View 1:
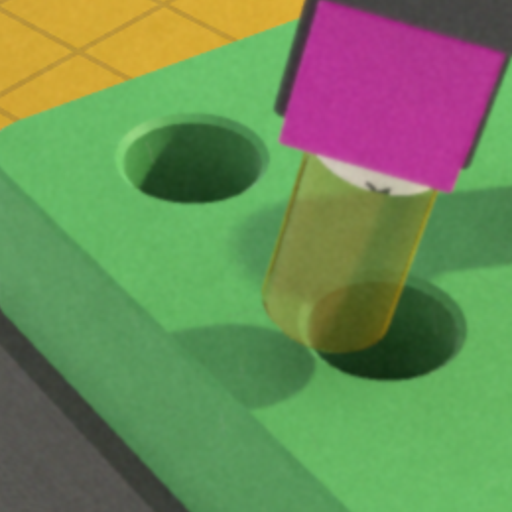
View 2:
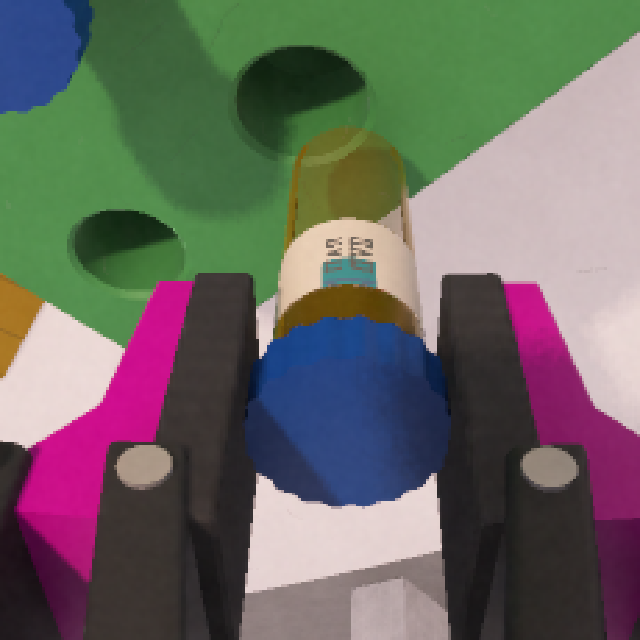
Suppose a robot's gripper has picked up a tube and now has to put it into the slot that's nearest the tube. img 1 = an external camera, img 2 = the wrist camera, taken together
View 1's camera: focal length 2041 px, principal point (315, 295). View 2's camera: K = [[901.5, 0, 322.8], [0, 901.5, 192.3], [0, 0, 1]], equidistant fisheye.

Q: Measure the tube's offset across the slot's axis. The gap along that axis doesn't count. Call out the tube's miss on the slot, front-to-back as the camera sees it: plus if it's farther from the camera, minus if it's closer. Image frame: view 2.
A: +7 mm

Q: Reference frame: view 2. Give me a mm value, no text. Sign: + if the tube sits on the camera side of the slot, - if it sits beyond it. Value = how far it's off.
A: -7

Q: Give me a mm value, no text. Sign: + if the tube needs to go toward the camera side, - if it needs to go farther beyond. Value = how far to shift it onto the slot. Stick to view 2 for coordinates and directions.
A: 7

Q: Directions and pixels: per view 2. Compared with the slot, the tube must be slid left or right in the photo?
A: Left

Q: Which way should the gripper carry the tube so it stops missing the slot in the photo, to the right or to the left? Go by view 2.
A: It should carry it to the left.

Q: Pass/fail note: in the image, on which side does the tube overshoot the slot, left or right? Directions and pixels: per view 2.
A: Right

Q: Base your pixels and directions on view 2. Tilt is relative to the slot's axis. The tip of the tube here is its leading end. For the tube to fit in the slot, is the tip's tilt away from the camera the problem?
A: Yes

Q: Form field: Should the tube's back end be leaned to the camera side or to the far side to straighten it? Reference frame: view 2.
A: The back end should be leaned 12° to the far side.
